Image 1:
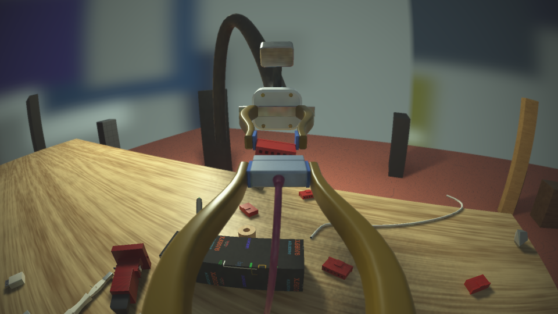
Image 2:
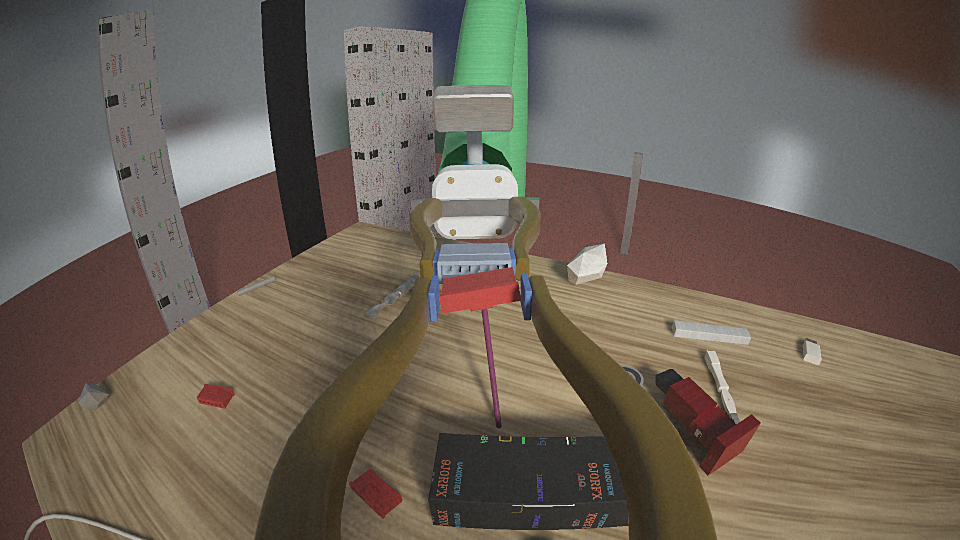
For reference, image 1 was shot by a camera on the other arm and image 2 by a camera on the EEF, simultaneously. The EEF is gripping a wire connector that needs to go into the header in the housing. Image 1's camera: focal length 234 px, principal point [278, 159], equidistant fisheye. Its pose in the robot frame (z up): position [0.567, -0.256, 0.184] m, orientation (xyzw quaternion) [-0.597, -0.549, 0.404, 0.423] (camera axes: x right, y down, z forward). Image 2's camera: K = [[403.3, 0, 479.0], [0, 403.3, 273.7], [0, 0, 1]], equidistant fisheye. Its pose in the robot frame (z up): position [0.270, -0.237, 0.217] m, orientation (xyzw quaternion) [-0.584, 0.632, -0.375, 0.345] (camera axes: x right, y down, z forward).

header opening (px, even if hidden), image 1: [278, 162]
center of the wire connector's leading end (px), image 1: [275, 153]
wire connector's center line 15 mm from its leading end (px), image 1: [275, 146]
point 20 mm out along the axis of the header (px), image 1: [278, 151]
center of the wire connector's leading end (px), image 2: [479, 279]
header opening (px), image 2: [474, 272]
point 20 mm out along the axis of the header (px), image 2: [474, 293]
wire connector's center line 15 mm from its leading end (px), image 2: [479, 296]
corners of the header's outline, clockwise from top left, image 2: [440, 265], [507, 264], [507, 279], [441, 281]
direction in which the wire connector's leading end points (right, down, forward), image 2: [-0.01, -0.40, 0.92]
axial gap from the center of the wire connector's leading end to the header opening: 11.0 mm
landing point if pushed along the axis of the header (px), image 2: [479, 269]
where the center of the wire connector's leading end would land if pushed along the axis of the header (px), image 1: [275, 160]

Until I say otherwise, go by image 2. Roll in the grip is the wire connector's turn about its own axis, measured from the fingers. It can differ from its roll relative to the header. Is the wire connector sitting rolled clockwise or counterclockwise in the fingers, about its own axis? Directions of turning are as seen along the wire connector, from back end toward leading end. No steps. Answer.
counterclockwise

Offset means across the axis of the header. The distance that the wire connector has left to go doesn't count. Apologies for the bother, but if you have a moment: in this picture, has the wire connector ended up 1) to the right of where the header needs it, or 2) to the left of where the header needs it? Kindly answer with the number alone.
1

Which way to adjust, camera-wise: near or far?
Far.

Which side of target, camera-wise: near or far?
Near.

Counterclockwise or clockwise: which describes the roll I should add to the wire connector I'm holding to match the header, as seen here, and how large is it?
Clockwise, 9°.
